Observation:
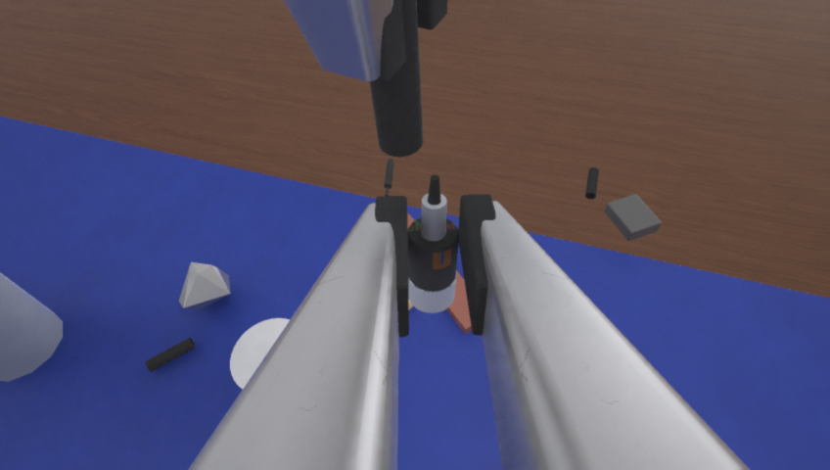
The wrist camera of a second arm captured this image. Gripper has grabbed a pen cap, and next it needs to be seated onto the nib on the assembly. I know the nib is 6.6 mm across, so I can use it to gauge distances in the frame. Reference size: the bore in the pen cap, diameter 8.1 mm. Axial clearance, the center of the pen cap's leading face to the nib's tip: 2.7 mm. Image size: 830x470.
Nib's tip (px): (435, 177)
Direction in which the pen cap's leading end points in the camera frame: [0.05, 0.60, 0.80]
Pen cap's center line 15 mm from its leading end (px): (395, 89)
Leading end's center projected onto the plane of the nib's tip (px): (401, 151)
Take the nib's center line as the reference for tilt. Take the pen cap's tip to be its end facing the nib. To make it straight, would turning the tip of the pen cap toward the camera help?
Yes
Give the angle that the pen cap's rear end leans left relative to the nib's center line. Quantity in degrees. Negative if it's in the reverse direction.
2
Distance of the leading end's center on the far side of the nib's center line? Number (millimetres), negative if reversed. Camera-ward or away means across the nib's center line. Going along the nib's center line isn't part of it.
10.0
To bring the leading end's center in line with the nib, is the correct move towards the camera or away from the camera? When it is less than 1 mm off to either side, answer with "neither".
Towards
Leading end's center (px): (401, 142)
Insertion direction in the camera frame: [0.01, 0.69, 0.72]
